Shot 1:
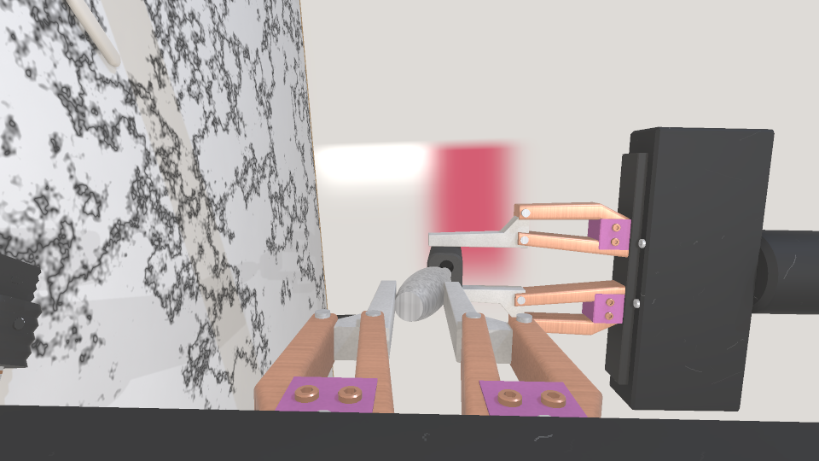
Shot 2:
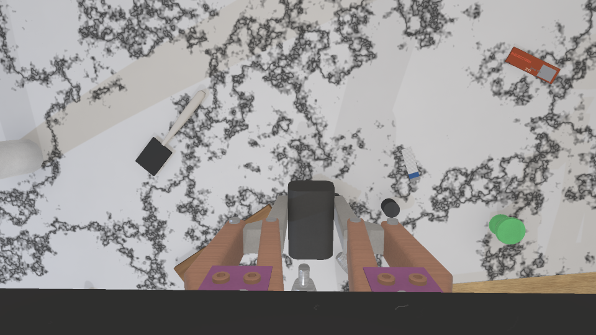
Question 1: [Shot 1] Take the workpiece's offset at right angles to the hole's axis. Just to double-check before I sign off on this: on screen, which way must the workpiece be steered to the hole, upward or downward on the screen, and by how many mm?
Upward, 1.3 mm

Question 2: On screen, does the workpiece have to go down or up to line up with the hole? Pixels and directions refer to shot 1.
Up

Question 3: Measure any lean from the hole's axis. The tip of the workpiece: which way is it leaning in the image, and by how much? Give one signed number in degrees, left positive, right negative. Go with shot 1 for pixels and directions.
-13°
